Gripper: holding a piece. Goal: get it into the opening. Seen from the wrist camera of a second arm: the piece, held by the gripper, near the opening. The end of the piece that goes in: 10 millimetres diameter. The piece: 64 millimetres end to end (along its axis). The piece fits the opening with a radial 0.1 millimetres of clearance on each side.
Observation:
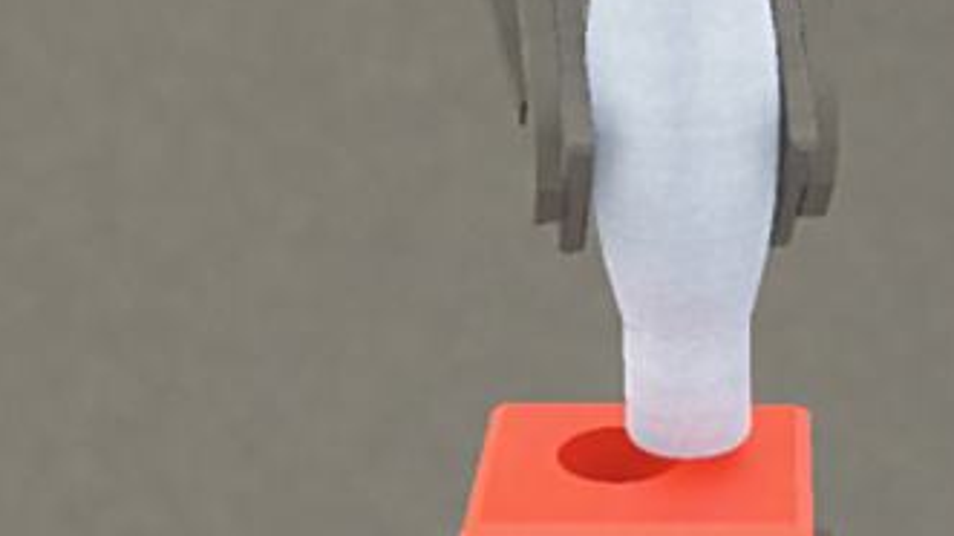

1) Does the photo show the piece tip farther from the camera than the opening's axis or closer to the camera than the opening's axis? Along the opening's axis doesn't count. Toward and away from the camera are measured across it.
farther
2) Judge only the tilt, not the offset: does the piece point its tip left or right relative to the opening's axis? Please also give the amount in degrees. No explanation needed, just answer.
0 degrees
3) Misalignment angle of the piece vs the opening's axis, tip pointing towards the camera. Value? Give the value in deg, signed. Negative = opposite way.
1
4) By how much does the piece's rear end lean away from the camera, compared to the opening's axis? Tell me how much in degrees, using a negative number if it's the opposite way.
1
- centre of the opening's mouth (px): (619, 454)
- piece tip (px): (689, 431)
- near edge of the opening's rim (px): (619, 483)
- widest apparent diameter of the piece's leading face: 116 px
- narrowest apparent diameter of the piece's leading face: 51 px
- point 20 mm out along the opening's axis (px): (610, 217)
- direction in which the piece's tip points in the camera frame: [-0.01, 0.85, 0.53]
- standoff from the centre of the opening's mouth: 1.2 mm
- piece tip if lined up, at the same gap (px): (619, 440)
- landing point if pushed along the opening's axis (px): (689, 445)
